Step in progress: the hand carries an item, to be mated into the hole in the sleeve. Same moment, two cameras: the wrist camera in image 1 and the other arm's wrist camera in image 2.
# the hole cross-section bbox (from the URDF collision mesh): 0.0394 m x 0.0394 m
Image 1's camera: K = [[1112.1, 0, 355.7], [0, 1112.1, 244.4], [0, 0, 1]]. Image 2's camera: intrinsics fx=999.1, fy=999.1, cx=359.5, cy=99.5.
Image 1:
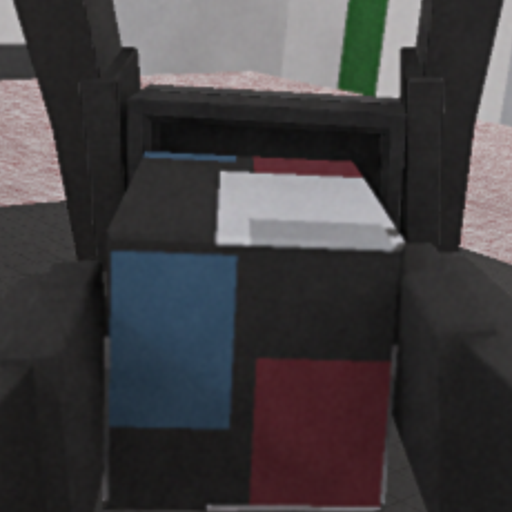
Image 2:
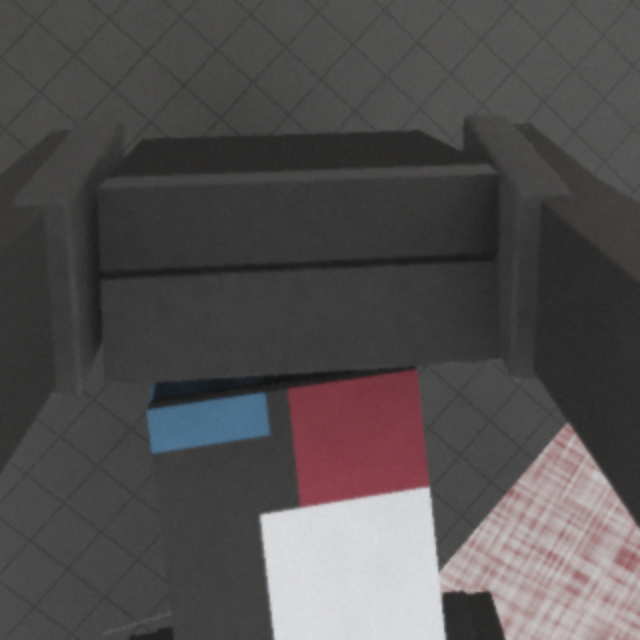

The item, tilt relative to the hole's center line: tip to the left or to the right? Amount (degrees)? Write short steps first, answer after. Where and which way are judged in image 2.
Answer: Tip at (276, 345)
30 mm back along its center line: (299, 548)
If it were straight, that would be at (281, 549)
The difference has a component of 17.7 px to the right
At about 6.94 px/mm, that's 17.7 / 6.94 = 2.6 mm
Its back end leans asin(2.6 / 30) = 5° that way, so its tip points to the left
=> Left, 5°
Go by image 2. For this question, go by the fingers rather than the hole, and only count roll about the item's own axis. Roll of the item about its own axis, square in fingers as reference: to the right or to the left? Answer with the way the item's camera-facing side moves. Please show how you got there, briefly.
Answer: Across its tip, its midline runs from (160, 362) to (389, 329)
Square in the fingers, that would run from (161, 359) to (390, 332)
So it's rolled about 5° to the right
=> Right
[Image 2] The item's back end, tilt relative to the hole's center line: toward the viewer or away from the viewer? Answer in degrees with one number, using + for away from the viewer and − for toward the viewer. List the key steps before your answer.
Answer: Tip at (276, 345)
30 mm back along its center line: (299, 548)
If it were straight, that would be at (281, 549)
The difference has a component of 1.5 px toward the viewer
At about 3.52 px/mm, that's 1.5 / 3.52 = 0.4 mm
Its back end leans asin(0.4 / 30) = 1° that way, so its tip points away from the viewer
=> -1
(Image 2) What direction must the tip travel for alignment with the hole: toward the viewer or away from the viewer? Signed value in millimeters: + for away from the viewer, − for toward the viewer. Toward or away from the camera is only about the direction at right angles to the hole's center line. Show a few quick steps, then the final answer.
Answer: Image 2: tip at (276, 345), hole at (295, 318)
Image 1: tip at (245, 256), hole at (263, 241)
Let g be the gap along the axis, d the offset away from image 2's camera, and s the offset to the right in image 2
s ≈ -2.7 mm
In image 2 it looks 3.6 mm out along the axis: 0.96 g - 0.27 d = 3.6
In image 1 it looks 3.1 mm out along the axis: 0.25 g + 0.94 d - 0.22 s = 3.1
Solving: g = 4.2 mm, d = 1.6 mm
=> -1.6
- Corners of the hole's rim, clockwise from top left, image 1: (150, 122), (383, 134), (369, 354), (147, 343)
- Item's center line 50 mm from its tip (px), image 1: (250, 353)
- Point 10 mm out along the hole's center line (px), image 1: (259, 256)
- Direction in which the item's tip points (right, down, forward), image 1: [-0.11, -0.24, 0.97]
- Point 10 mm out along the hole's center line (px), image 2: (296, 388)
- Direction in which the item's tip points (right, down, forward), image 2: [-0.10, -0.99, -0.06]
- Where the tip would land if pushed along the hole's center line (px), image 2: (275, 316)
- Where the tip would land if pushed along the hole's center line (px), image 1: (247, 249)
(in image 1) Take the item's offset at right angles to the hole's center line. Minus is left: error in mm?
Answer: -2.8 mm
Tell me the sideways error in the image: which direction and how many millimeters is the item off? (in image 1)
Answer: Left, 2.8 mm
